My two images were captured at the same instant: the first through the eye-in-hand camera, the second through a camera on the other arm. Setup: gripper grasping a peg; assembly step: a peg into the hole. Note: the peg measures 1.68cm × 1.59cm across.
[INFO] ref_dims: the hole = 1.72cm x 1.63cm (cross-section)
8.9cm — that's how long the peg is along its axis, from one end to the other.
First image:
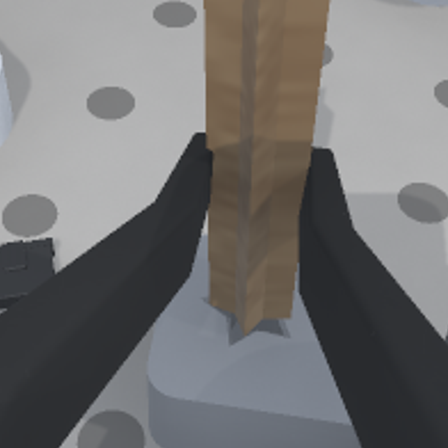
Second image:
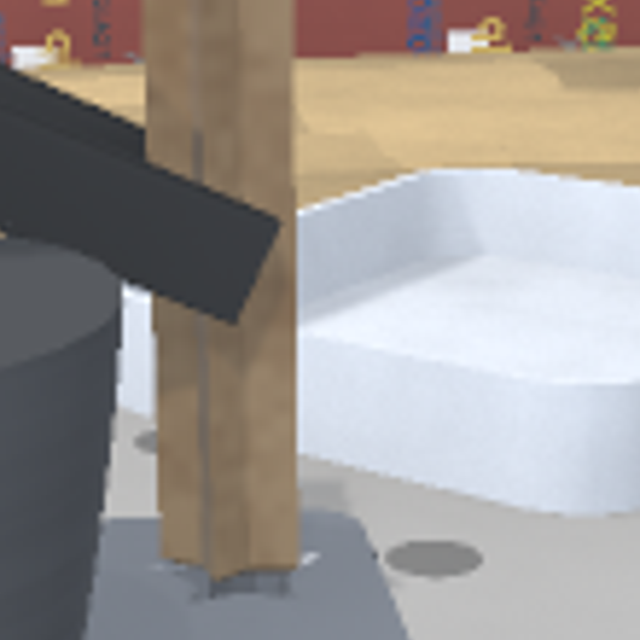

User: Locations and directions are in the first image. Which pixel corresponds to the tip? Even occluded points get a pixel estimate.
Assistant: [251, 302]
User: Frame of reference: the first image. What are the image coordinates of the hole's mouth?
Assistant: [251, 306]
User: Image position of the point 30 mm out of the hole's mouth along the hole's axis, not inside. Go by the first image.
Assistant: [265, 213]
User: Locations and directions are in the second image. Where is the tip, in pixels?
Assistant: [235, 562]
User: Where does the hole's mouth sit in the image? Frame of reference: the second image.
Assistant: [235, 571]
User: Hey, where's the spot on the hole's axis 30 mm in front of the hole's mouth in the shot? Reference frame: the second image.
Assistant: [231, 324]
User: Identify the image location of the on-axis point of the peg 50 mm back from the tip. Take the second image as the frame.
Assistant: [226, 130]
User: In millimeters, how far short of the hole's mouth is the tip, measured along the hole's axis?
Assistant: 1.2 mm
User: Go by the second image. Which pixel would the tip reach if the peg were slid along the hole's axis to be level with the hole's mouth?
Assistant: [235, 571]
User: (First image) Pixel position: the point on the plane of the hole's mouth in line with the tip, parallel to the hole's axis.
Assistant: [251, 305]
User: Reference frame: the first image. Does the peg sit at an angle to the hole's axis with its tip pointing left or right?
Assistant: right
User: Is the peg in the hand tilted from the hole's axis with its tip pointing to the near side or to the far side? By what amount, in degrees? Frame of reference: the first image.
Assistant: 0°
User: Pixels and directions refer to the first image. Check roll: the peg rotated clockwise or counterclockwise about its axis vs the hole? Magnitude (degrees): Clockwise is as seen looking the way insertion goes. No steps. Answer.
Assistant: counterclockwise, 14°
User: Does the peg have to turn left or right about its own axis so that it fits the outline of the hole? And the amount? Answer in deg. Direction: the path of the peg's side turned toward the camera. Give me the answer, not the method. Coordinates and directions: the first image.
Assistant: left, 14°
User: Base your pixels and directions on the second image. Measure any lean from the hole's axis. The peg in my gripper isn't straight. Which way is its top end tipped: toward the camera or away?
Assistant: Away from the camera.
